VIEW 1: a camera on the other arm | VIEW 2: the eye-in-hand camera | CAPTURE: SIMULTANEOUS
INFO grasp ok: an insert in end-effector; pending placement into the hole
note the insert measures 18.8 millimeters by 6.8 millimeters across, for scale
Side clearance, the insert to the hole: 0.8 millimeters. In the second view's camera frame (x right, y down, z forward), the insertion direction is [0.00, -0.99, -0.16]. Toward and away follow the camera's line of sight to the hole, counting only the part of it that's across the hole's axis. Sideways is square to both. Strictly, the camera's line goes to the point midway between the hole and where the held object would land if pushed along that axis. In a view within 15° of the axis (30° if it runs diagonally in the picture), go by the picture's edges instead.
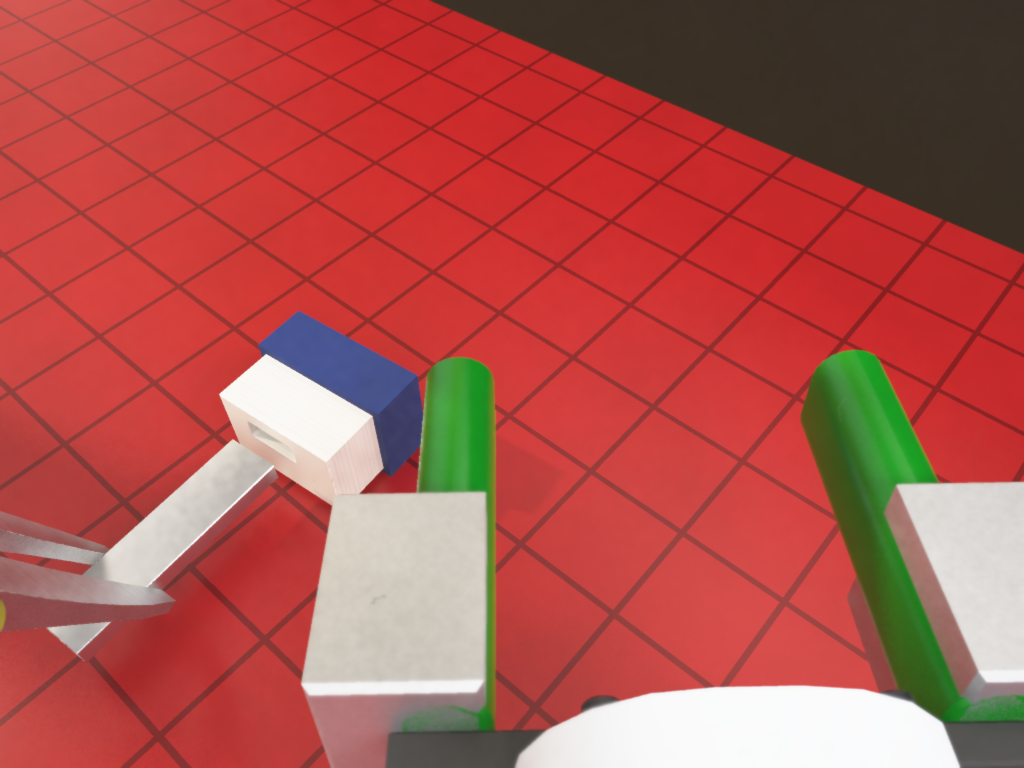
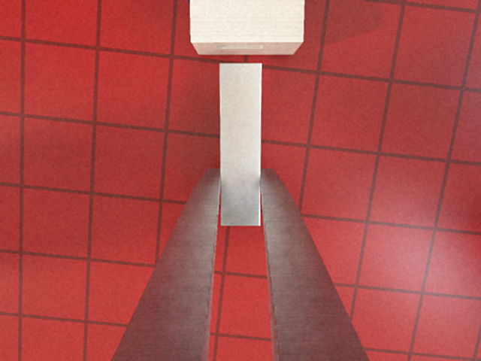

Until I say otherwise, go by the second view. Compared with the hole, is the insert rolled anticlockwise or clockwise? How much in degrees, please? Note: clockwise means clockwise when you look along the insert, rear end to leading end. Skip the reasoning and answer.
0 degrees
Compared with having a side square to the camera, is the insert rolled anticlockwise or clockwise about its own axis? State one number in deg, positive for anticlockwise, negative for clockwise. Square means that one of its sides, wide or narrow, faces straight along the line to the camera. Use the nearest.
0
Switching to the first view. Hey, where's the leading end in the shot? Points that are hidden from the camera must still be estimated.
[255, 458]
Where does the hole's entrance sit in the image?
[271, 441]
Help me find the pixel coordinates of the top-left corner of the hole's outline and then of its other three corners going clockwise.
[246, 419], [291, 448], [297, 463], [252, 435]
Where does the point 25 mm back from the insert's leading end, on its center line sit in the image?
[196, 513]
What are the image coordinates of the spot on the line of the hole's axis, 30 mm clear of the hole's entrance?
[201, 506]
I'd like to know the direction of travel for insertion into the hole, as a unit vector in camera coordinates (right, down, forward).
[0.57, -0.63, 0.53]
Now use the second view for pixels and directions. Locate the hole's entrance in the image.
[240, 46]
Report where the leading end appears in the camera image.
[240, 64]
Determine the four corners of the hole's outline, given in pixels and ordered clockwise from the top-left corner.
[217, 44], [263, 44], [262, 48], [218, 48]
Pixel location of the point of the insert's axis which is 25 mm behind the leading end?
[240, 120]
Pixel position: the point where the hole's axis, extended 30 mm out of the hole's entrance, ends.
[240, 115]
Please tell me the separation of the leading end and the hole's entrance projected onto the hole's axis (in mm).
8
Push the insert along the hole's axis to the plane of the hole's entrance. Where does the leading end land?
[240, 47]
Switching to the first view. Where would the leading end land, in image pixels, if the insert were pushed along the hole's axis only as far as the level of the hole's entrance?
[271, 442]
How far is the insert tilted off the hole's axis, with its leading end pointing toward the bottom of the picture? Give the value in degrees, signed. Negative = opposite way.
0
